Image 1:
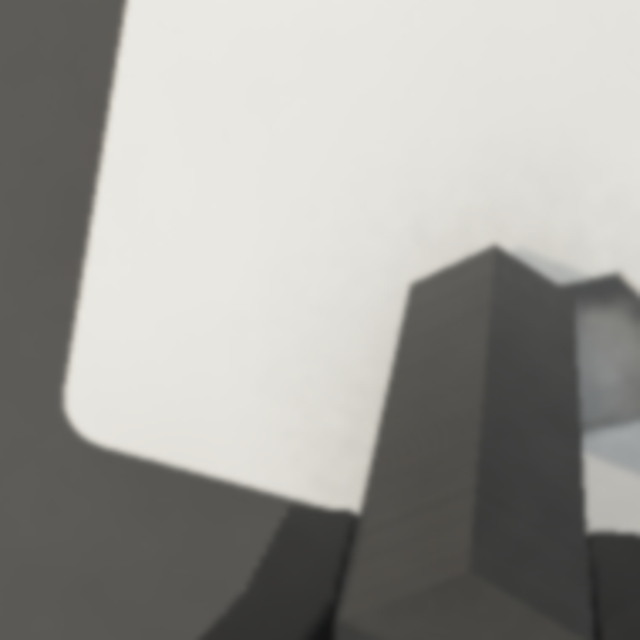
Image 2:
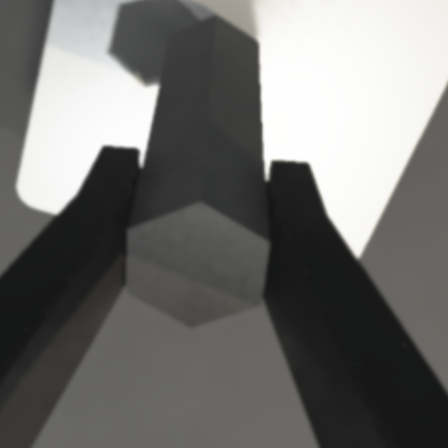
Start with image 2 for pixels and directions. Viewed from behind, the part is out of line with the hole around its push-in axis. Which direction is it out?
Counterclockwise

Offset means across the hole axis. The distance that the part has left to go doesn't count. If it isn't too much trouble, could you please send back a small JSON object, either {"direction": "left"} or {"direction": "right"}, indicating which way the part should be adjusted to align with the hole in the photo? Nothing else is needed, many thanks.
{"direction": "left"}

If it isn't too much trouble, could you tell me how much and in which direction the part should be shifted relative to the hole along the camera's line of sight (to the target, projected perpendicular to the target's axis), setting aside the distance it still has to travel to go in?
3 mm toward the camera
